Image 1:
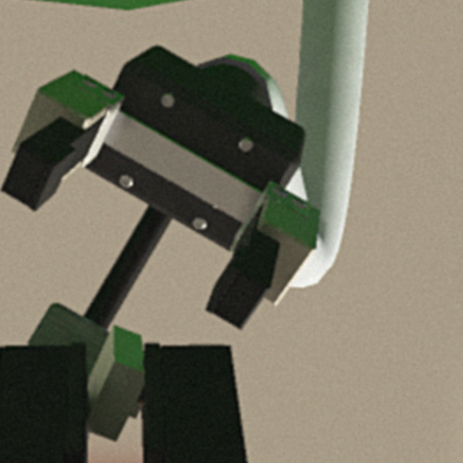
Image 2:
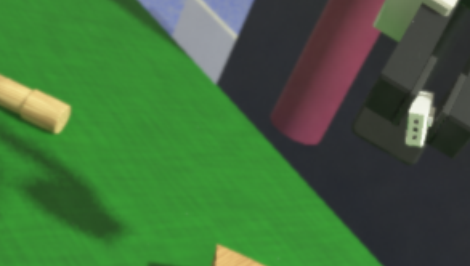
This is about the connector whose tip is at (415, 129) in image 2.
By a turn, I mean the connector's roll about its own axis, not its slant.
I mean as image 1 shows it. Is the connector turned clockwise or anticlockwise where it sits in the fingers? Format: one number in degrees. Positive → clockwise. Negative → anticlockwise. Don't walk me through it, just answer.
23
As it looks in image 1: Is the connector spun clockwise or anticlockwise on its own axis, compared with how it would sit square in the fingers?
Clockwise
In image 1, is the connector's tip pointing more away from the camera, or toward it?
Away
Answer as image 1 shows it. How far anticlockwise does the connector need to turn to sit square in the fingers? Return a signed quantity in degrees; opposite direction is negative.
23
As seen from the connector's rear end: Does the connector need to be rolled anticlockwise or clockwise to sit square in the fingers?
Anticlockwise
